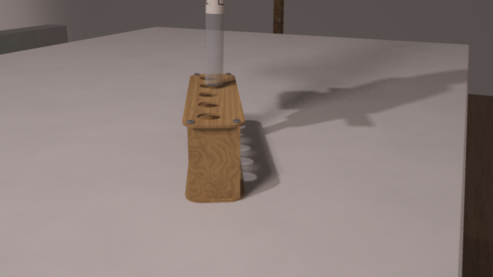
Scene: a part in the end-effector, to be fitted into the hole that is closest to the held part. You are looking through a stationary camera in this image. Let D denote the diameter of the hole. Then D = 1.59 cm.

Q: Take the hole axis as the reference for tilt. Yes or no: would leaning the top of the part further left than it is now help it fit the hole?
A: yes

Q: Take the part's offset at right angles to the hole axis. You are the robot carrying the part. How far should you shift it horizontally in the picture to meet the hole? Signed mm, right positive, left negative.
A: -3.7 mm

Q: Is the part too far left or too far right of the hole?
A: right

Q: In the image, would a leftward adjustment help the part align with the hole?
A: Yes
